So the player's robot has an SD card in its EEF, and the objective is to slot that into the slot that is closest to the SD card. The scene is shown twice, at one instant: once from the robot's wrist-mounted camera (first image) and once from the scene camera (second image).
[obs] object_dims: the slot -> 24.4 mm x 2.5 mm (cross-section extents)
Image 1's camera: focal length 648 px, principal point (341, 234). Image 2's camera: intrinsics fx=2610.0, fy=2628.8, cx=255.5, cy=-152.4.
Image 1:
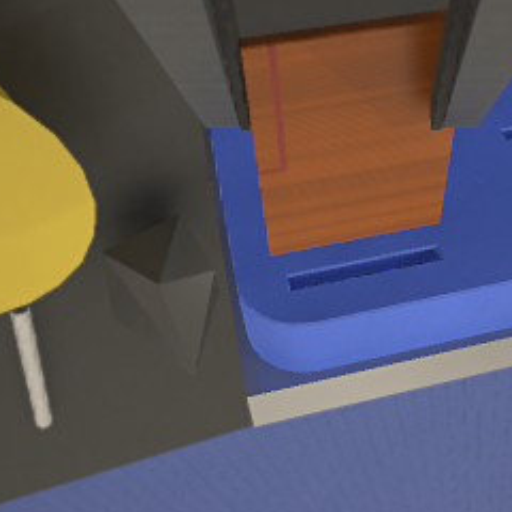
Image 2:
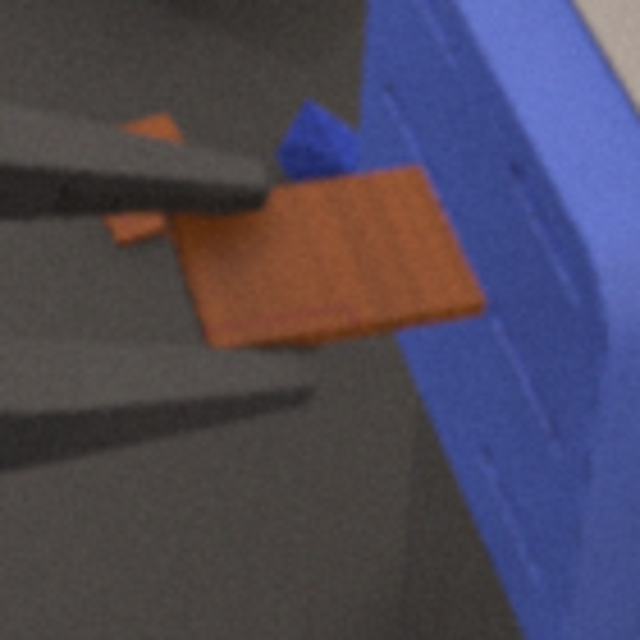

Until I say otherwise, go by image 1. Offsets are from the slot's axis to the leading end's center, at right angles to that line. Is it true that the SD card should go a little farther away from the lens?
Yes
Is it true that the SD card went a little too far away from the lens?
No
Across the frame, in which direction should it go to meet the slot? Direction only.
right
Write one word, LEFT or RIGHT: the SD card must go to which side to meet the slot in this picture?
RIGHT
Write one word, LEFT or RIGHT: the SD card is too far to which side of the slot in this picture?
LEFT
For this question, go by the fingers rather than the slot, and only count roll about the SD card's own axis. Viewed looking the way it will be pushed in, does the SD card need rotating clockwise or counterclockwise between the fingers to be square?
clockwise
